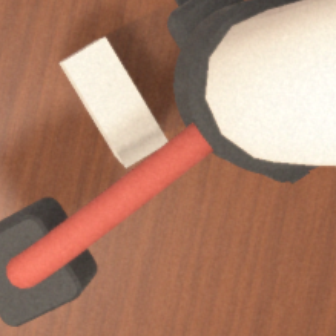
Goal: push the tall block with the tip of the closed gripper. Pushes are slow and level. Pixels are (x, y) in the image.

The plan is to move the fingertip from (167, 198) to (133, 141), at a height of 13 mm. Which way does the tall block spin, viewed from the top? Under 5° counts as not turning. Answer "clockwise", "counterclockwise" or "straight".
straight
